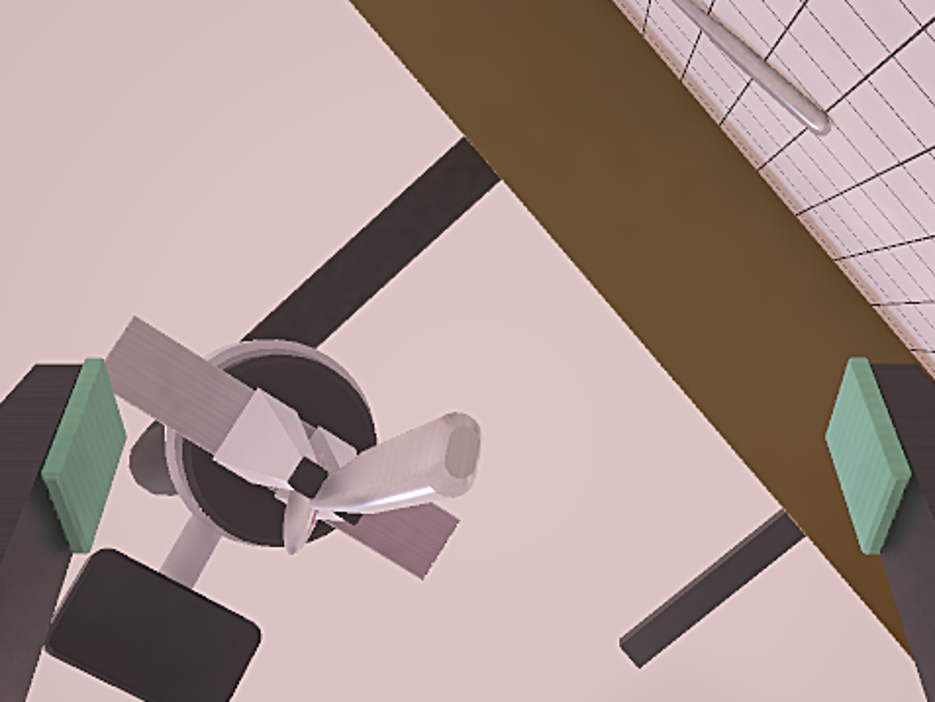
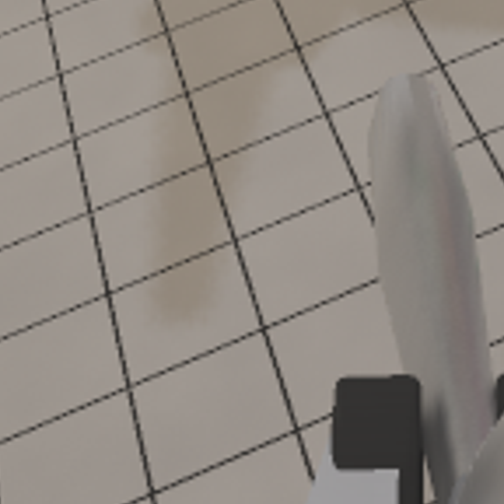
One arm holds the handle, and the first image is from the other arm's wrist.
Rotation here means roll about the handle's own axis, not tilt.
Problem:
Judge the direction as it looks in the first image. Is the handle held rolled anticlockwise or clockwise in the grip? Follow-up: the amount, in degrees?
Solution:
Anticlockwise, 18°
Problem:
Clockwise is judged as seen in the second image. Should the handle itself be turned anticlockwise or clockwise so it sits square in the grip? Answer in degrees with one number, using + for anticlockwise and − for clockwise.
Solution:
+18
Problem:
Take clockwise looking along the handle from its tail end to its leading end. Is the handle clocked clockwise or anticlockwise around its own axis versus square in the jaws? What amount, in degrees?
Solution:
Clockwise, 18°
